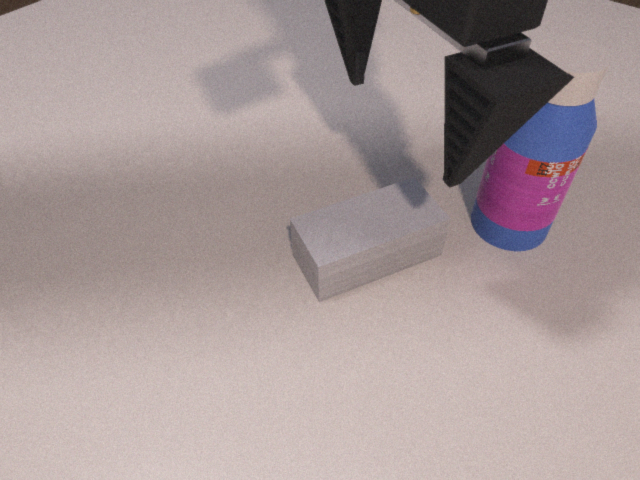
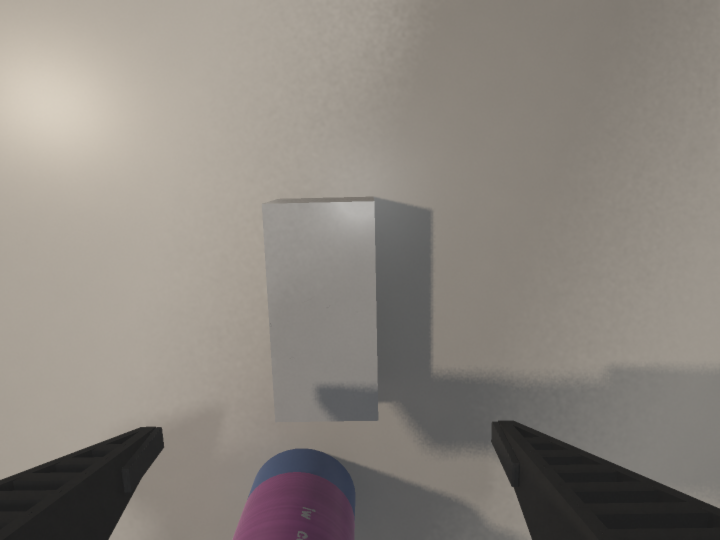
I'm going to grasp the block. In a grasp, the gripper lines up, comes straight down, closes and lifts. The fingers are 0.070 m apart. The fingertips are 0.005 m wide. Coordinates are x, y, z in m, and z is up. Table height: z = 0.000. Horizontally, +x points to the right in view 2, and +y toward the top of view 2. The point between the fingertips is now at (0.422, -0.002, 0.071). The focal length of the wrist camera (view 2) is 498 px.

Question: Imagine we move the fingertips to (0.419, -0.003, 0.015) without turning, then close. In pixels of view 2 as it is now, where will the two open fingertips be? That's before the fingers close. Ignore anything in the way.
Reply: (223, 350) and (439, 346)

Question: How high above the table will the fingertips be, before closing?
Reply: 0.015 m

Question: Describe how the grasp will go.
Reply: It's held firmly, and lifts cleanly.

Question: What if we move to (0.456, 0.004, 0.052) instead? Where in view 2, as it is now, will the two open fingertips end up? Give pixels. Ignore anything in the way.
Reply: (326, 376) and (611, 370)

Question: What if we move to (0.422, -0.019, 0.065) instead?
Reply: (179, 490) and (481, 485)
